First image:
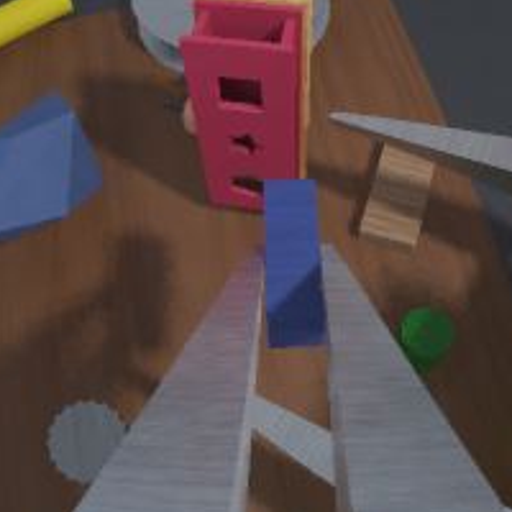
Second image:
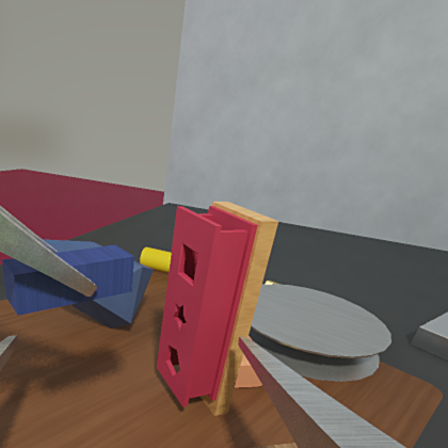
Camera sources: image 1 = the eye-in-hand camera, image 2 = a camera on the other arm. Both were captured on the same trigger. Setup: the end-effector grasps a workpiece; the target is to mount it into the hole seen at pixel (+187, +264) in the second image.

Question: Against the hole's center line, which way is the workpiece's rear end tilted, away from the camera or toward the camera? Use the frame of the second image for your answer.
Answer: toward
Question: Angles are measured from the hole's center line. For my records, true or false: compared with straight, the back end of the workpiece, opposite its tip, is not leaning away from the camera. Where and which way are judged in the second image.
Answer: True
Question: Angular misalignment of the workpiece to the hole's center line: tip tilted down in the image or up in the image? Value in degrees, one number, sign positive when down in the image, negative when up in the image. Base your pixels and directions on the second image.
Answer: -5
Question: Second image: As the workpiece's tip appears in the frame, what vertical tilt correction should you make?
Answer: Tip tilted down
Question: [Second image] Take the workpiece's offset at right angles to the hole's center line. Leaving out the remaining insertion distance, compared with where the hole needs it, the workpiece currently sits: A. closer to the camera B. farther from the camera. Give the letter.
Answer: A
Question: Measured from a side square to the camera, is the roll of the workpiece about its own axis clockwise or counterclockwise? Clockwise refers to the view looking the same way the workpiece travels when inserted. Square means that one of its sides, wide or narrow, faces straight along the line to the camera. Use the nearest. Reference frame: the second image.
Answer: clockwise
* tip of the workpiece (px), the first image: (289,192)
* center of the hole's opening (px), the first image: (239,94)
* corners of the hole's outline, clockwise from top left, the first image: (215,77), (260,82), (261,111), (219,106)
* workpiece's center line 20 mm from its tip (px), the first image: (292,257)
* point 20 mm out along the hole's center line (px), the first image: (225,142)
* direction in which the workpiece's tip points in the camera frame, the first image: [-0.04, -0.86, 0.51]
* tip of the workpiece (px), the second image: (123,267)
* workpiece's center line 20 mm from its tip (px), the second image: (74,276)
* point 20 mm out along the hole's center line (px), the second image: (149,266)
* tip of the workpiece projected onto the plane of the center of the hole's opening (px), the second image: (217,261)
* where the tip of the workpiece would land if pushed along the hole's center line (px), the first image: (310,83)
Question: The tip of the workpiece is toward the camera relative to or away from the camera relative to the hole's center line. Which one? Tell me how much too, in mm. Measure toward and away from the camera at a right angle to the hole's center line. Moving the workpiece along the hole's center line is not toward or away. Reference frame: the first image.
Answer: toward, 14 mm
